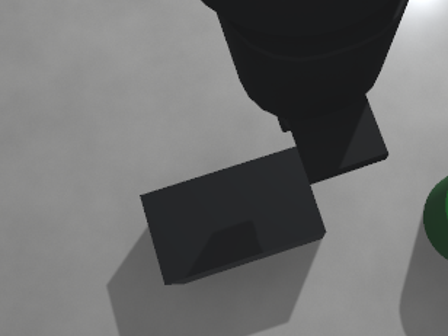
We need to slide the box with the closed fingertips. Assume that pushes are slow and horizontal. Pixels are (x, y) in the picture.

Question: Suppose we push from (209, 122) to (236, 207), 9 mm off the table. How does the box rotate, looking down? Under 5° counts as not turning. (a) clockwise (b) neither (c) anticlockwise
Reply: b
